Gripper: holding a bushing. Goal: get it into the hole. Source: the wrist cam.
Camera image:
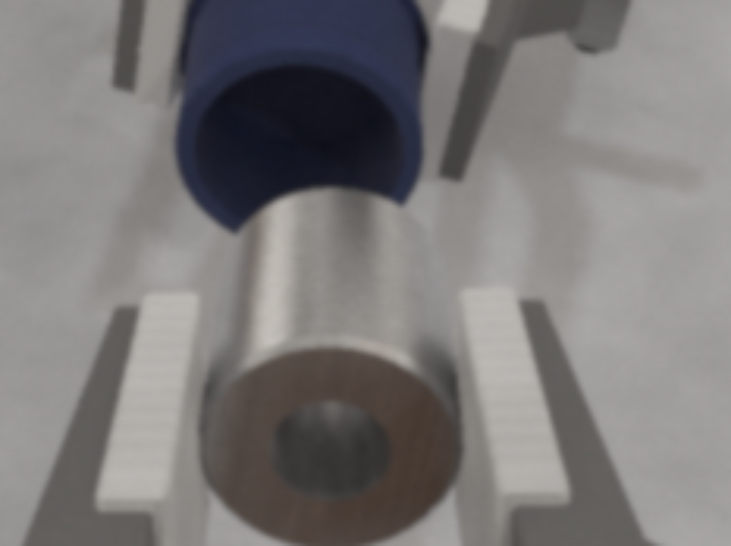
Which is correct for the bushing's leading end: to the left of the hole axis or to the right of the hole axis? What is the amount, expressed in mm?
4.5 mm right
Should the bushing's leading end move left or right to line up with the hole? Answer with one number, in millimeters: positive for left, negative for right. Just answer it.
4.5
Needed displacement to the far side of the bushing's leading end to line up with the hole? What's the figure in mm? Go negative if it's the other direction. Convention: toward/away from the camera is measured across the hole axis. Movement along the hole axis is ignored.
0.6
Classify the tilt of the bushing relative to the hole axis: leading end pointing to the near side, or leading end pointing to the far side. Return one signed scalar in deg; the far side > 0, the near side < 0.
8
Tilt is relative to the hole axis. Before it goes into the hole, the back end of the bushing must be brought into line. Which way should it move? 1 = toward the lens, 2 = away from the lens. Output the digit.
2
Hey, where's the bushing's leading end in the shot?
(334, 289)
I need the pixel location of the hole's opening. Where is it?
(299, 154)
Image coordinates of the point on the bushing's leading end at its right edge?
(448, 294)
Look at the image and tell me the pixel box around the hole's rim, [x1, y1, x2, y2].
[194, 64, 403, 237]
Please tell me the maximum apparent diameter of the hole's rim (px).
210
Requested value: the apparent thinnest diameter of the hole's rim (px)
172
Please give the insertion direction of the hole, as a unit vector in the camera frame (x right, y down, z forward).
[0.02, -0.57, 0.82]
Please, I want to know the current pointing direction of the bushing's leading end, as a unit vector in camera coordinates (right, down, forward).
[0.02, -0.46, 0.89]
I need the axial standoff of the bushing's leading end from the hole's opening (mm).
25.8
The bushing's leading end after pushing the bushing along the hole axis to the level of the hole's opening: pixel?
(337, 151)
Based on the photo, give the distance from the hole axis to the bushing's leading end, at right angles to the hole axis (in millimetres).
4.5
